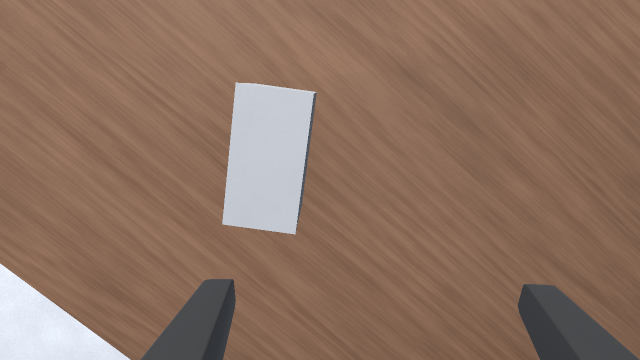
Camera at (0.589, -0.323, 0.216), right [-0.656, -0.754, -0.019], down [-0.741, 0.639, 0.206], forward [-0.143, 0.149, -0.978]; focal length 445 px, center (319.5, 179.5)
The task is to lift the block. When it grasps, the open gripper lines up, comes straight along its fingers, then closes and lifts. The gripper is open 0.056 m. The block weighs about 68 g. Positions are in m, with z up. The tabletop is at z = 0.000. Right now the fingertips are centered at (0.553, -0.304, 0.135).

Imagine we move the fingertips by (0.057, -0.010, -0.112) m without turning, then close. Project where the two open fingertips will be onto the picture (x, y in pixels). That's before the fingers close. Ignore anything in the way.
(214, 62) and (346, 63)

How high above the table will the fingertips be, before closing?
0.023 m

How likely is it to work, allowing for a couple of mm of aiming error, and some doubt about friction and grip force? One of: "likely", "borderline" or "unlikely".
borderline

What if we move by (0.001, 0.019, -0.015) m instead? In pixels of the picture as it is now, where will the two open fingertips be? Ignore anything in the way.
(185, 308) and (423, 312)
